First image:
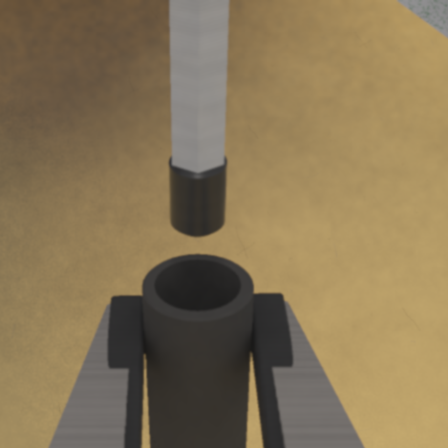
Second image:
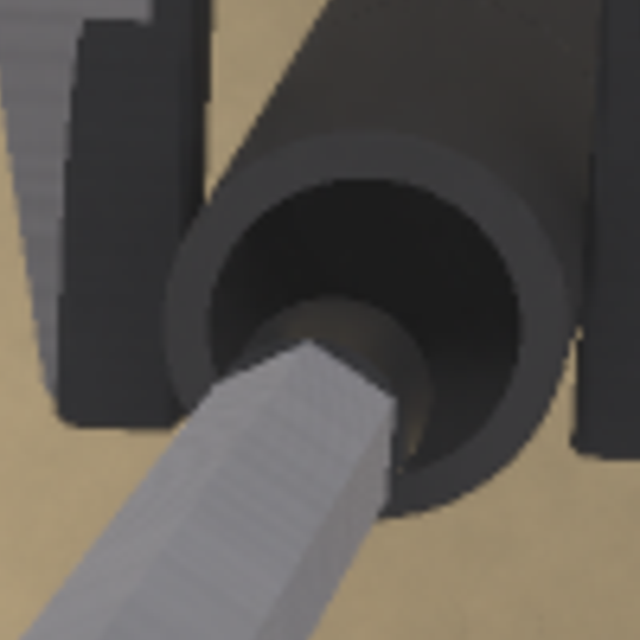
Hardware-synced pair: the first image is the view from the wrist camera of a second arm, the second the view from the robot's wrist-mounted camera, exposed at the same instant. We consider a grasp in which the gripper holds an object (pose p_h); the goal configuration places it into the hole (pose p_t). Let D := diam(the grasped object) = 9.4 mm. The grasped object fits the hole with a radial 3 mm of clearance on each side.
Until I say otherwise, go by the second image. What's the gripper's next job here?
Swing the object's back end 4° farther from the camera, pivoting on its leading end. Then guide it straight in.
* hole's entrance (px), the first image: (197, 284)
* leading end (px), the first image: (197, 223)
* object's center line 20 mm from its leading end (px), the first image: (198, 120)
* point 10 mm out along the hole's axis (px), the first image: (197, 237)
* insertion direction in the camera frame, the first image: [0.07, 0.80, 0.60]
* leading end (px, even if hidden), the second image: (333, 391)
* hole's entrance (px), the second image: (363, 329)
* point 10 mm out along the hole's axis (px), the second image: (340, 379)
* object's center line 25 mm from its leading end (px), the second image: (269, 490)
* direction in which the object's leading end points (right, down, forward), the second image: [0.30, -0.27, 0.92]
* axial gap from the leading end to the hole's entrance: 12.9 mm
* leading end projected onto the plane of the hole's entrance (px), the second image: (363, 326)
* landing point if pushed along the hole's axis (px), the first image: (197, 284)
